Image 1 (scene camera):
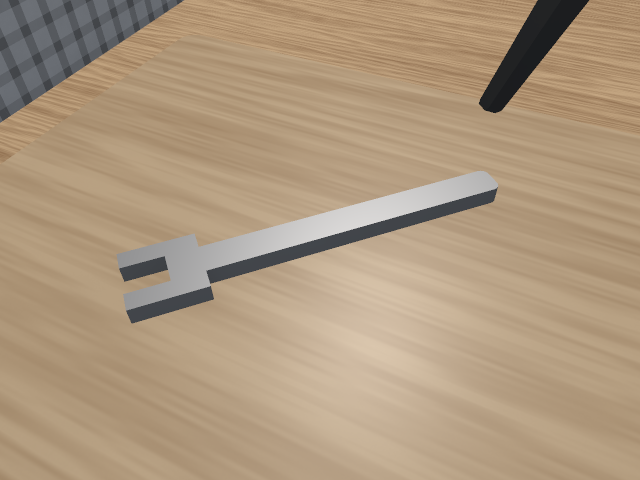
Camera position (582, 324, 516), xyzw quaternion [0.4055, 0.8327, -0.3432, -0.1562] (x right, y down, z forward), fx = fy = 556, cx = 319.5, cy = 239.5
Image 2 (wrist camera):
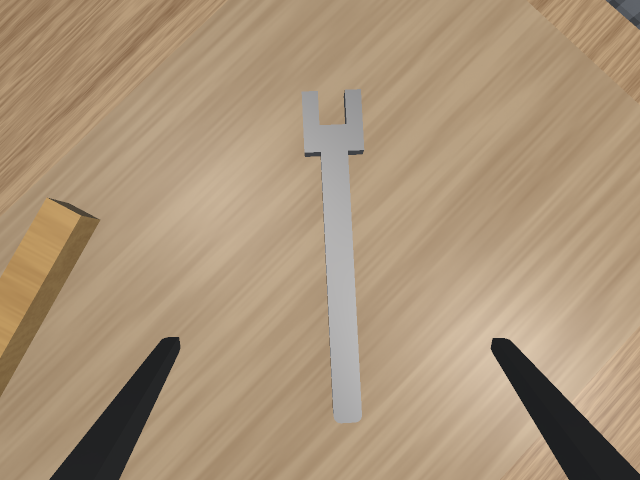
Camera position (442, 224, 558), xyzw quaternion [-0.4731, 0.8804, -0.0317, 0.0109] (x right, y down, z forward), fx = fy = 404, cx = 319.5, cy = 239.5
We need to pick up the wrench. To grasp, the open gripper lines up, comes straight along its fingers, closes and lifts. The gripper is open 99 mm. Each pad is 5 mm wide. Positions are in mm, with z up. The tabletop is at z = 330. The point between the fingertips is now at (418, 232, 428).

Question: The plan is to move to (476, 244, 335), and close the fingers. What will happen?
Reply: A finger hits the wrench on the way in.

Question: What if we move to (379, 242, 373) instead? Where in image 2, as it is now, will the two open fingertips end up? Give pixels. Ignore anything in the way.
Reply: (247, 404) and (468, 405)

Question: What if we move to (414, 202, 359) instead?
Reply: (283, 288) and (484, 289)

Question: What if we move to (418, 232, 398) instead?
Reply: (205, 328) and (458, 328)
